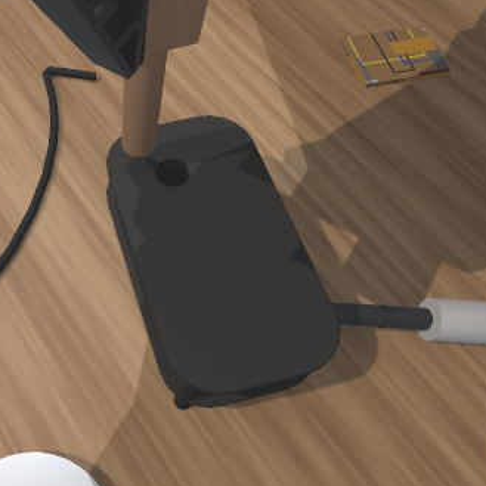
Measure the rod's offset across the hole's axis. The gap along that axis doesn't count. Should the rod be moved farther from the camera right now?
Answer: No

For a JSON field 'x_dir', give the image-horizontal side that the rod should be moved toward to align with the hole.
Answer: right

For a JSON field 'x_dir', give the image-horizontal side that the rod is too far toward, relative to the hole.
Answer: left

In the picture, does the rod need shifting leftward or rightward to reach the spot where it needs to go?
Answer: It needs shifting rightward.
